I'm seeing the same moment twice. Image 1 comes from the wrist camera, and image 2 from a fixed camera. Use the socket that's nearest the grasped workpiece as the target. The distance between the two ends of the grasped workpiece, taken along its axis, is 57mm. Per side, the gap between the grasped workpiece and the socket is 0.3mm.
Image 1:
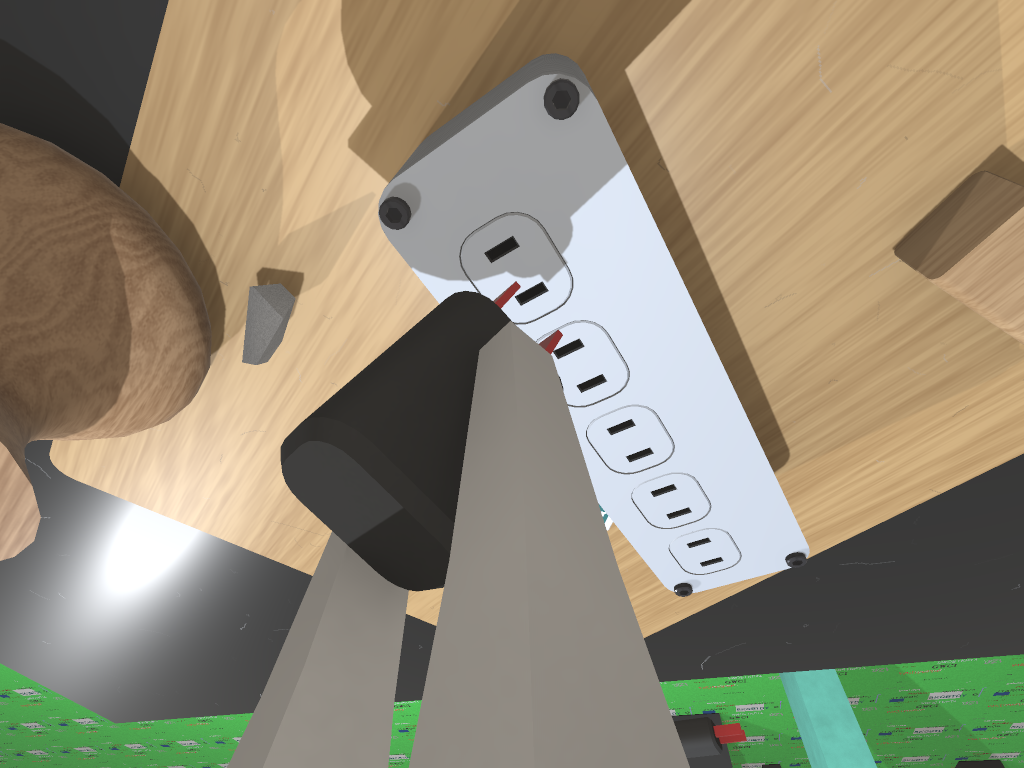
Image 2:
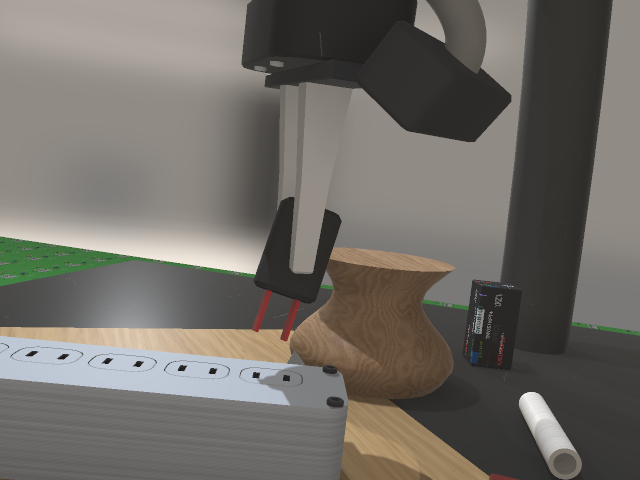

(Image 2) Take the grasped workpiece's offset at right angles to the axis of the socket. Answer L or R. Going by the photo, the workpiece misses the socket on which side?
L
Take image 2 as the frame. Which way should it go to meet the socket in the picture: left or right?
Right
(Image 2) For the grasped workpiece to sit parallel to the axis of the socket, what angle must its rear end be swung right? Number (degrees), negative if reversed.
-13
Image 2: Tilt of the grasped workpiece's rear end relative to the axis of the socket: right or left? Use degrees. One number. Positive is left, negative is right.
-13
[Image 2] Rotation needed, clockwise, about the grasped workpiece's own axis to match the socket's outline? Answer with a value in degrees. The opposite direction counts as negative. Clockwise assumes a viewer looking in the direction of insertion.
14
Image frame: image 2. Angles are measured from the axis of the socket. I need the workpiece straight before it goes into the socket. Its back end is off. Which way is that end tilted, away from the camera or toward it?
Away from the camera.
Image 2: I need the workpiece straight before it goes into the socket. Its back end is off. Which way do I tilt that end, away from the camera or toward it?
Toward the camera.
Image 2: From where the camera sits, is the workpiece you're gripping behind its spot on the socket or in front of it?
In front
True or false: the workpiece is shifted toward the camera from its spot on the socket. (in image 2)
True
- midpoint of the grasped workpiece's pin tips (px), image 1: (529, 315)
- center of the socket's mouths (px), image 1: (517, 272)
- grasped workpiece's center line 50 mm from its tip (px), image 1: (398, 482)
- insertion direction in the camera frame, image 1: [0.05, -0.61, 0.79]
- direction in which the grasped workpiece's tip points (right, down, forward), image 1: [0.36, -0.52, 0.77]
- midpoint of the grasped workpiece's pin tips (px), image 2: (269, 335)
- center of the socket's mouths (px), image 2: (271, 376)
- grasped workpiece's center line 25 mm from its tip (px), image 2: (288, 278)
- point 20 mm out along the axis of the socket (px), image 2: (276, 329)
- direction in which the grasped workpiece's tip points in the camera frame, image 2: [-0.31, 0.94, -0.15]
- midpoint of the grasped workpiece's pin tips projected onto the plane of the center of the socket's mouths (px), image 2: (264, 377)
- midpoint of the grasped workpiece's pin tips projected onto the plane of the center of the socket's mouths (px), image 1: (531, 276)
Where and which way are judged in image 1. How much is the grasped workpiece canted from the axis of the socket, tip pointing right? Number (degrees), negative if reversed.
18
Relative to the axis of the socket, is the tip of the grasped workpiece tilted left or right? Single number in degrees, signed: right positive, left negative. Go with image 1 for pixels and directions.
18
